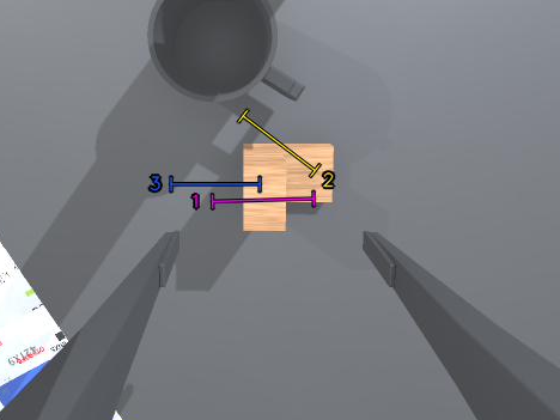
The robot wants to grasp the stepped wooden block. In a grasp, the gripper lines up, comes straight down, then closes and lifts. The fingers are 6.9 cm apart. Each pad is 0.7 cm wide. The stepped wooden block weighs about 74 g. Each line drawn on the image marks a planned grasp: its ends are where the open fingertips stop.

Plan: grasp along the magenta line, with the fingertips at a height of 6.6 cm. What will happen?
It's held firmly, and lifts cleanly.
